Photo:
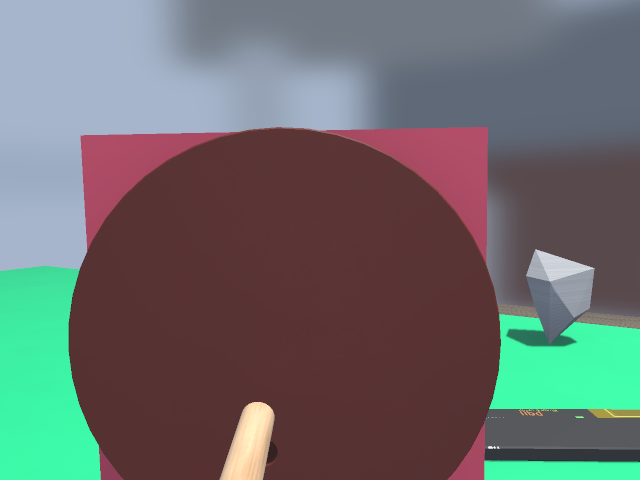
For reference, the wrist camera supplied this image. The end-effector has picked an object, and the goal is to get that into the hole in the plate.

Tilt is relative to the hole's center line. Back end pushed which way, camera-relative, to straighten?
Toward the camera.
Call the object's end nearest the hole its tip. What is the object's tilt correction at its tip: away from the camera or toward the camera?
The tip needs 4° away from the camera.
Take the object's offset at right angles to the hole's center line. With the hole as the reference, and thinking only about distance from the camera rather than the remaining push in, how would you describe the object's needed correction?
Further from the camera
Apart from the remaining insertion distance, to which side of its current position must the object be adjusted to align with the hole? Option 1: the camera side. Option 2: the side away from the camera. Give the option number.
2
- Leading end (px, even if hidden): [258, 415]
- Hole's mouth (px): [263, 452]
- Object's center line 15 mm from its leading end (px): [244, 468]
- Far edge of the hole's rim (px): [260, 465]
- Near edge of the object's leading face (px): [261, 403]
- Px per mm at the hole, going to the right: 4.0
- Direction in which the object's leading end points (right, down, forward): [0.00, -0.15, 0.99]
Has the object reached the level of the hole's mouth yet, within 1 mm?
No
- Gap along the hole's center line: 23.4 mm
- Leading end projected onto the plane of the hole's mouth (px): [272, 369]
